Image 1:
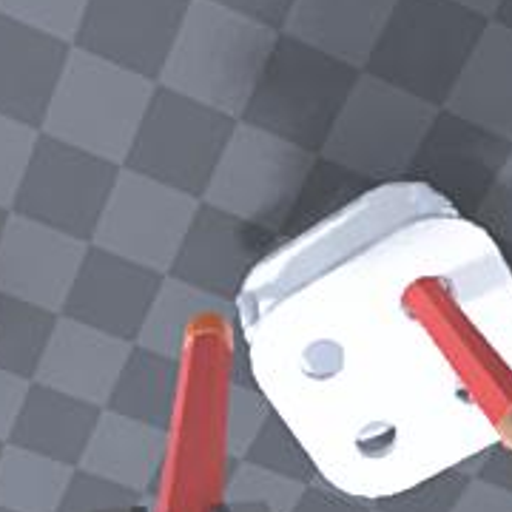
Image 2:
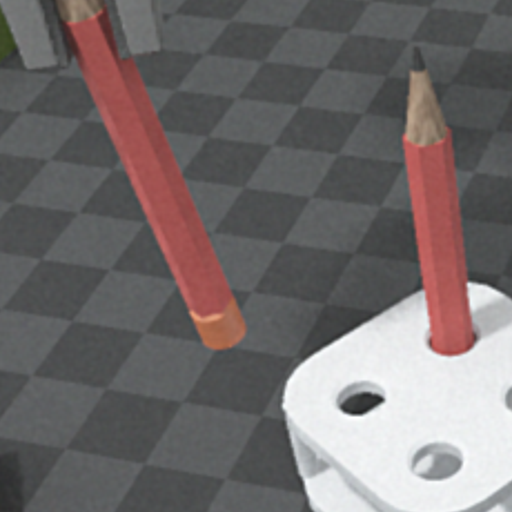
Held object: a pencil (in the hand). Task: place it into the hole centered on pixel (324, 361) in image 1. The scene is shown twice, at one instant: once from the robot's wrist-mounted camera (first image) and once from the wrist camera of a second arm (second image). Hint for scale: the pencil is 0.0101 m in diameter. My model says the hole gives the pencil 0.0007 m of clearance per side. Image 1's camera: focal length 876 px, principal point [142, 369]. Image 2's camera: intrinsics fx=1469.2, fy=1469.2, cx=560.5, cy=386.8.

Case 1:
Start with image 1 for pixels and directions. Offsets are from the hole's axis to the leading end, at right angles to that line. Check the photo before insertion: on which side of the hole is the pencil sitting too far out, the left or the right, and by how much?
The left, 23 mm
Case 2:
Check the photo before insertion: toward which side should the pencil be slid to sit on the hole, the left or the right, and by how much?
The right, 23 mm
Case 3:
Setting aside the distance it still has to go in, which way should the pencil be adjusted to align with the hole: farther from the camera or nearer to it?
Farther
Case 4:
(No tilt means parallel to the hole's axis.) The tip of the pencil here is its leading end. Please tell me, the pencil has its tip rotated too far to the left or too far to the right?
Too far to the right.
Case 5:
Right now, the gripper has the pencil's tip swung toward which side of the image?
Right
